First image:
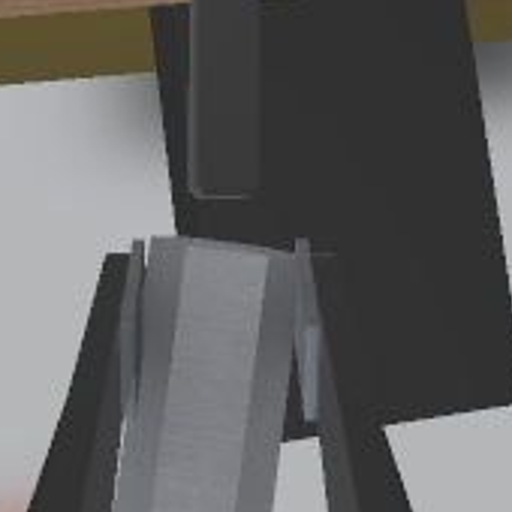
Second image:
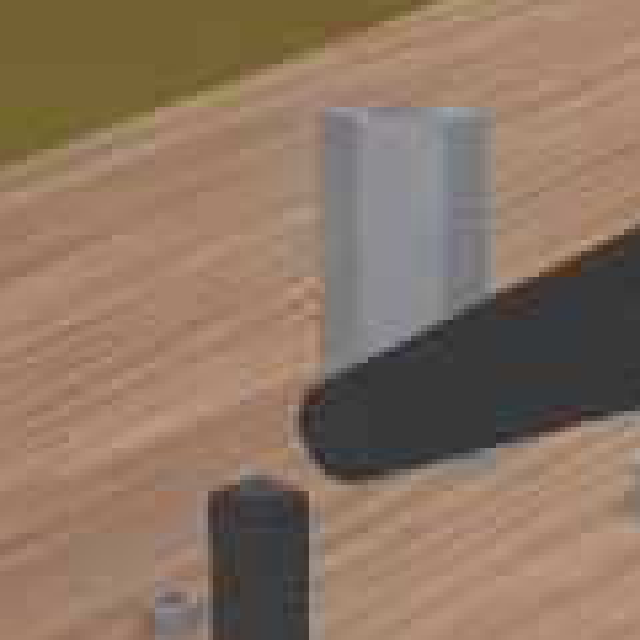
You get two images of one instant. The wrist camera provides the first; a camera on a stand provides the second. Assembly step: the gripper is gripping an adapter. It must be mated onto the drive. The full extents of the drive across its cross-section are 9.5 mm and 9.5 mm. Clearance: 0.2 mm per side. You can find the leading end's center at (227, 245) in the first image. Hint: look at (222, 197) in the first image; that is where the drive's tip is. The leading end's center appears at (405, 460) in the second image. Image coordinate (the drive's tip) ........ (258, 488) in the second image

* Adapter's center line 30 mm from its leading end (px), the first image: (198, 469)
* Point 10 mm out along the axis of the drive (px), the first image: (222, 262)
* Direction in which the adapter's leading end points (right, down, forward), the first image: [0.13, -0.99, 0.06]
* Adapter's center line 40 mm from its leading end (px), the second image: (402, 141)
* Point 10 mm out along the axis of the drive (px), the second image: (258, 414)
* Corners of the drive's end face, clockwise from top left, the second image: (215, 487), (258, 474), (302, 488), (259, 502)
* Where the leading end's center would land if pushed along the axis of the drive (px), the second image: (405, 521)
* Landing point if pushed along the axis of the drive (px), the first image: (228, 184)
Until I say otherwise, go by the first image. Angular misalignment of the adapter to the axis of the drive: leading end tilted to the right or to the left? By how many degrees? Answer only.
Right, 7 degrees
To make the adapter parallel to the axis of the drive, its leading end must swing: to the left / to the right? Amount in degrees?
Left, 7 degrees
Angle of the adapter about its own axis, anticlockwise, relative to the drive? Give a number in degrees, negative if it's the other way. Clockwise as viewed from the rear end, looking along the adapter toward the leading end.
11
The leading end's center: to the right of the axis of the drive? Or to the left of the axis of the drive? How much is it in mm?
Right, 0.8 mm
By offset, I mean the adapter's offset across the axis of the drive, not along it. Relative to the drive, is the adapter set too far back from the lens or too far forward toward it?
Too far forward toward the lens, 22.3 mm.
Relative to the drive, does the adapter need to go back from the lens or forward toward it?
Back from the lens, 22.3 mm.
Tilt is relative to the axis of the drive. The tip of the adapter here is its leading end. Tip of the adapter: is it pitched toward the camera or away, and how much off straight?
Toward, 5°
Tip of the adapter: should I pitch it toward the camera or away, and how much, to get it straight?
Away, 5°
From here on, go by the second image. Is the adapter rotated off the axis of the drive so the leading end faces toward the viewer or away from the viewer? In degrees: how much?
Toward, 9 degrees
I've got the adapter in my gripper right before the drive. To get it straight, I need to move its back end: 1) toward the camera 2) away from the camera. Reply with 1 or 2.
1
